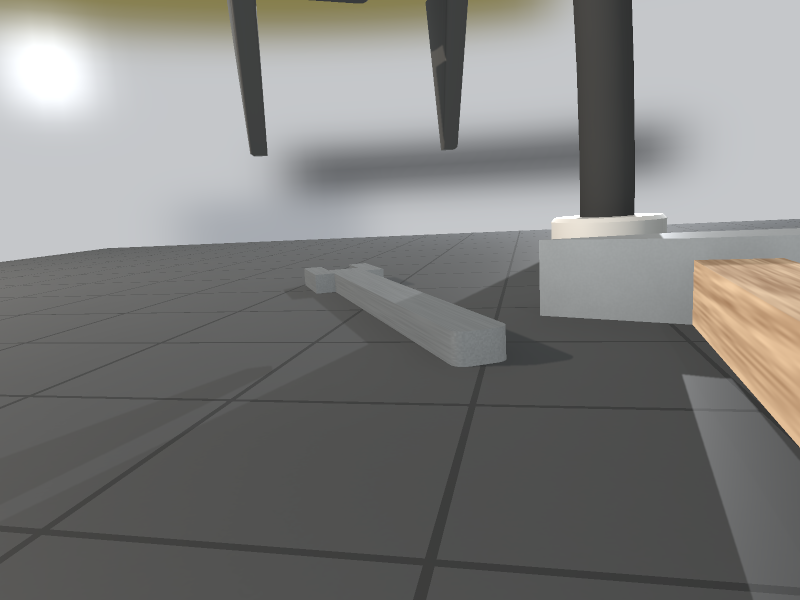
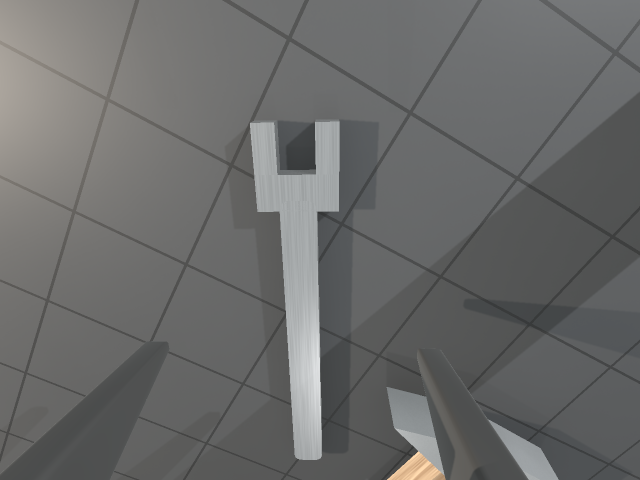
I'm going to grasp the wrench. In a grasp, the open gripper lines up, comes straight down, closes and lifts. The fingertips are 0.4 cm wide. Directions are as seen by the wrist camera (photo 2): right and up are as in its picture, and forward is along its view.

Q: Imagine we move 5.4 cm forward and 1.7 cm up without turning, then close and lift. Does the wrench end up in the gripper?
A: Yes
